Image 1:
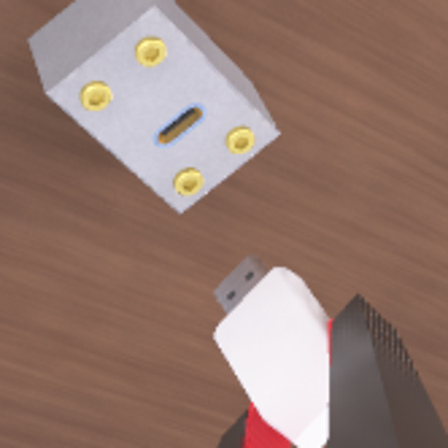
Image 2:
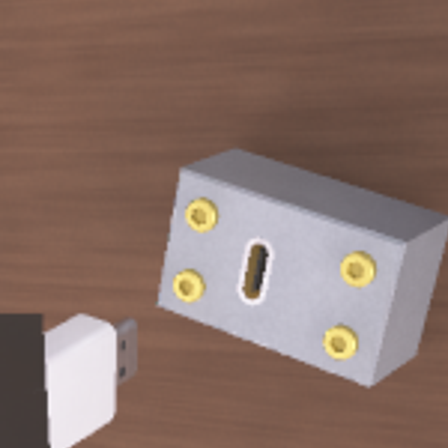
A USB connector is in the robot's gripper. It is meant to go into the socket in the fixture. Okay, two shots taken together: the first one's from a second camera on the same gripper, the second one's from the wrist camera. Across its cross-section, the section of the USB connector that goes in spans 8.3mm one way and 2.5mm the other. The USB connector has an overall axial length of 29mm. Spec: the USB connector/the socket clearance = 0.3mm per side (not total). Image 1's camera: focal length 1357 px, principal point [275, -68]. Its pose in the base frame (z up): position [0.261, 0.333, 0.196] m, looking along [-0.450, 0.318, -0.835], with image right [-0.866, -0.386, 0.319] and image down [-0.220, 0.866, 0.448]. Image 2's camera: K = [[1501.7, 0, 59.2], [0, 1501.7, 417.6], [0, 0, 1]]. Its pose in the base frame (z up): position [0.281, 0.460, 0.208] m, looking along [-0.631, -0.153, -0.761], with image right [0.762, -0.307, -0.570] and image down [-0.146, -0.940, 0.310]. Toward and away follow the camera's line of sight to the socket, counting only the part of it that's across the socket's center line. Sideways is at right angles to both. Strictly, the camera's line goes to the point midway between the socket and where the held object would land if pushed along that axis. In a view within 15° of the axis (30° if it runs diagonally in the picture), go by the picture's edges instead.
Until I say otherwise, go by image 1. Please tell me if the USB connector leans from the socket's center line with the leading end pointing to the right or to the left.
Left
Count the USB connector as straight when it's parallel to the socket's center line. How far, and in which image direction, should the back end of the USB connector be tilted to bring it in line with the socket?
6.5° to the left
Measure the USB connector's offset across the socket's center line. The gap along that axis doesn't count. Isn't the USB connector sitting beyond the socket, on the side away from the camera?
No
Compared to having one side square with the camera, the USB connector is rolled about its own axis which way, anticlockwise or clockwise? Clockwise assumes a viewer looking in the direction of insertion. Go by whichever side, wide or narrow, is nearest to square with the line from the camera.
Anticlockwise
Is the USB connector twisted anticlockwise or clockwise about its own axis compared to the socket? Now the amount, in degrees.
Anticlockwise, 4.9°
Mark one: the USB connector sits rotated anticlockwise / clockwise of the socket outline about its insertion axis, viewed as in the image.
anticlockwise
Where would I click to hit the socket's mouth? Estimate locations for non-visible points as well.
[179, 125]
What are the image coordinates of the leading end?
[236, 274]
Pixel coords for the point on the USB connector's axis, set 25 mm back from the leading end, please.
[315, 396]
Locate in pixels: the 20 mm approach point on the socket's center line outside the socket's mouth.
[213, 199]
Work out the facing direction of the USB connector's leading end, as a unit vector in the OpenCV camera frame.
[-0.42, -0.41, 0.81]
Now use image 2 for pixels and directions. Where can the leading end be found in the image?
[130, 346]
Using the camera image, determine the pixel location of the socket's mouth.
[255, 271]
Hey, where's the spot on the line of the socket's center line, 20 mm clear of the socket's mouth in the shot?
[186, 306]
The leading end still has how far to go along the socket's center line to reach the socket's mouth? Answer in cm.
3.91 cm
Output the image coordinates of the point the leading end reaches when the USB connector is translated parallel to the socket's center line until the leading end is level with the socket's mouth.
[273, 273]
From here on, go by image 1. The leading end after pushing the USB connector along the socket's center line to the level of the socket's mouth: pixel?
[166, 118]
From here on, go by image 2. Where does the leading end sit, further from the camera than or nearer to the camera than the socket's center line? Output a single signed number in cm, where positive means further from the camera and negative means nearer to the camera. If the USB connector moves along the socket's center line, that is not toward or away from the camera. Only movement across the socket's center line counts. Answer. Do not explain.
-0.26
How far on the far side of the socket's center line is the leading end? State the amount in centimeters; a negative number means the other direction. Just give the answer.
-0.26
